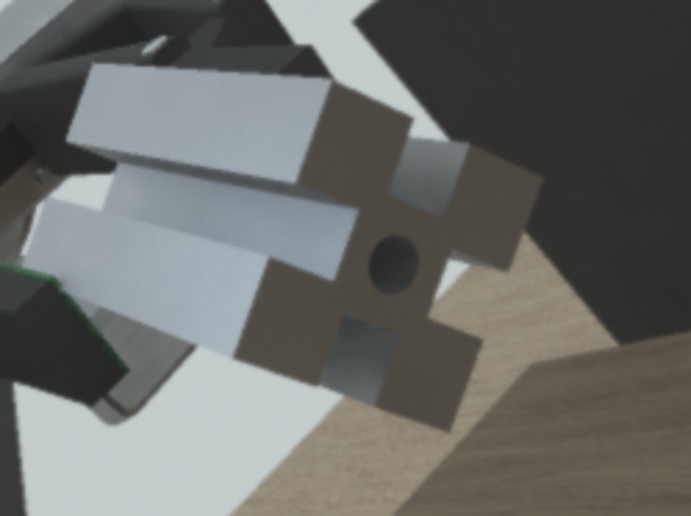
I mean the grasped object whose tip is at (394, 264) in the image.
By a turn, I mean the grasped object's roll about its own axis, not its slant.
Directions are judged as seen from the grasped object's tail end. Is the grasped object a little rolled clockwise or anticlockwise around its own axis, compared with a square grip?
Clockwise
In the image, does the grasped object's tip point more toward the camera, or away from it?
Toward
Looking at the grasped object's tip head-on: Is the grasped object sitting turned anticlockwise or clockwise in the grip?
Anticlockwise
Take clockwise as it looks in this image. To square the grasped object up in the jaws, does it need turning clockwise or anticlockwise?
Clockwise
